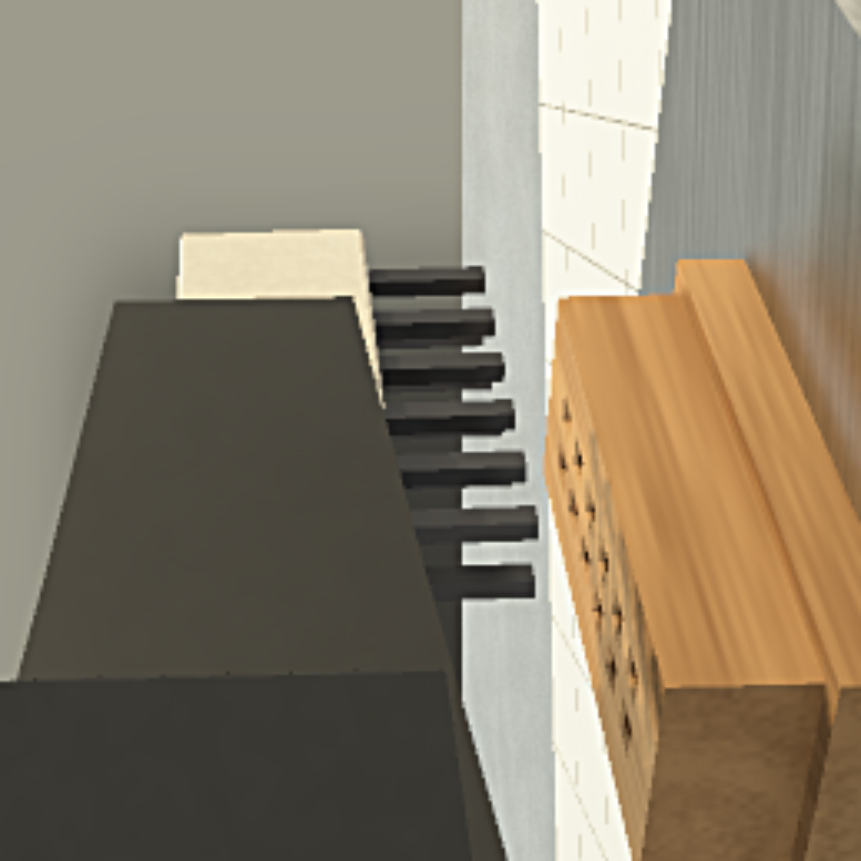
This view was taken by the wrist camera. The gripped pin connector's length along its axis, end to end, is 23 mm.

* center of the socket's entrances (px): [593, 561]
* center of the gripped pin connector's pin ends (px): [506, 418]
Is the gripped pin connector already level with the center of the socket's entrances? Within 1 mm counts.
no
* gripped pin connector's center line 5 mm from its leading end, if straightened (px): [436, 419]
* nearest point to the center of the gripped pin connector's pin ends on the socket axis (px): [496, 563]
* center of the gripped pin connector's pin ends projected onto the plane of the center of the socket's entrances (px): [608, 415]
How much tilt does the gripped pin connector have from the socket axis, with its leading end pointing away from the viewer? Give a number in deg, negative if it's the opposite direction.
-1
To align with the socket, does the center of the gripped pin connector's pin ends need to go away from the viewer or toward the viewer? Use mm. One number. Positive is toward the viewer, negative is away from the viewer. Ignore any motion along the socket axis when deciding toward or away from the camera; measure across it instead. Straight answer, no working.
-9.7
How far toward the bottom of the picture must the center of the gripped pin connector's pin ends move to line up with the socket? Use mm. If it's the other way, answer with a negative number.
10.2
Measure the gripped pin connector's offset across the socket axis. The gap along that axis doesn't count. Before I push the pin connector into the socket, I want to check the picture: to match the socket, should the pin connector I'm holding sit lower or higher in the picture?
lower
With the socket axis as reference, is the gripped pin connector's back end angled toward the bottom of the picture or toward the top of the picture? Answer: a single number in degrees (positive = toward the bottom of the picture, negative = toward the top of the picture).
1
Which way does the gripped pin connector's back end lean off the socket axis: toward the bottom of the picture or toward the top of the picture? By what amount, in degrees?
1° down
